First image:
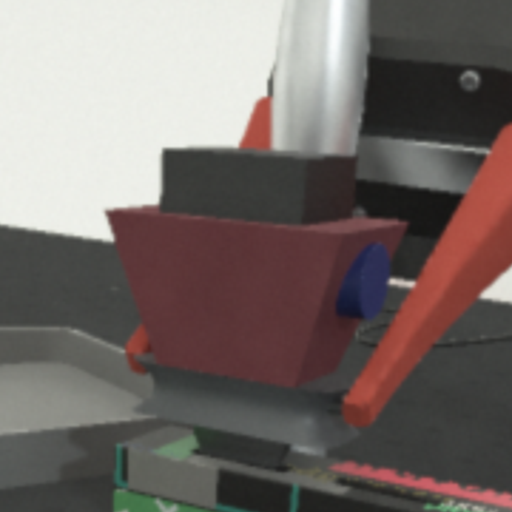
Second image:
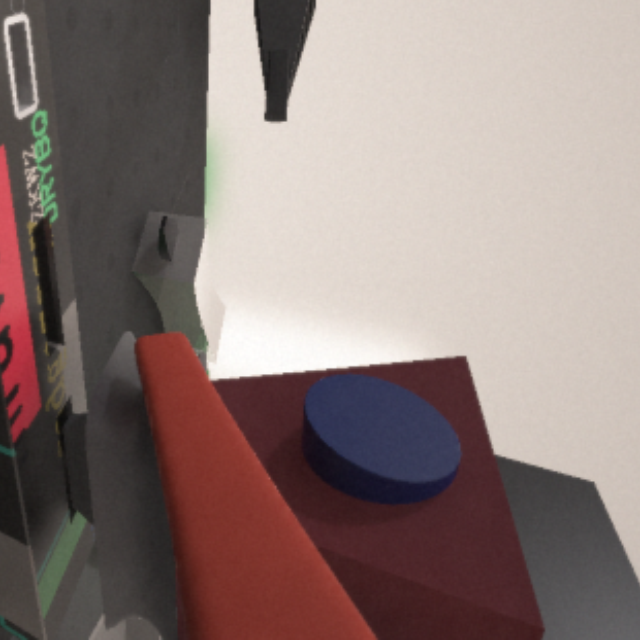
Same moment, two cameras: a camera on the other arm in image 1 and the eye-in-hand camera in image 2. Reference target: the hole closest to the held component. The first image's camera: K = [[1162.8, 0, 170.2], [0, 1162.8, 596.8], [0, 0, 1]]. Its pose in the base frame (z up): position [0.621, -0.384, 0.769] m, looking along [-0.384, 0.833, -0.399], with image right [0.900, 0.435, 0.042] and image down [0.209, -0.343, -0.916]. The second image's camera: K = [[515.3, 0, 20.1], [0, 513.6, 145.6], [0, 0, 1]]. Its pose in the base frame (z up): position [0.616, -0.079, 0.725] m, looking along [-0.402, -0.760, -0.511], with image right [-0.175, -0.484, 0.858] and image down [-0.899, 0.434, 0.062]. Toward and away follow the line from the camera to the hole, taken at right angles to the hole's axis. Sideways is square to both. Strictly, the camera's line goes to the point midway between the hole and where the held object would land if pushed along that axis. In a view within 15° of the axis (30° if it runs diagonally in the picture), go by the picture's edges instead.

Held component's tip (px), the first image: (240, 459)
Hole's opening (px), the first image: (240, 459)
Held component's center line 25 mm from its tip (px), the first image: (247, 355)
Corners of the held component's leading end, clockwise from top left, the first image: (201, 453), (208, 450), (280, 465), (274, 468)
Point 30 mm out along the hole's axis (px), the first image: (248, 334)
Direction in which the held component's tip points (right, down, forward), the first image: [-0.04, 0.92, 0.40]
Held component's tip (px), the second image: (71, 461)
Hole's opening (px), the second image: (70, 461)
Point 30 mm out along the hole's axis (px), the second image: (242, 531)
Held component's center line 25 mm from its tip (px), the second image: (210, 519)
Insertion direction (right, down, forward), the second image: [-0.86, -0.06, 0.51]
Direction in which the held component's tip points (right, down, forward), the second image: [-0.86, -0.06, 0.51]
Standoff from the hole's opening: 0.2 mm
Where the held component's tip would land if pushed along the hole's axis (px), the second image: (70, 461)
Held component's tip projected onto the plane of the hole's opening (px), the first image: (240, 459)
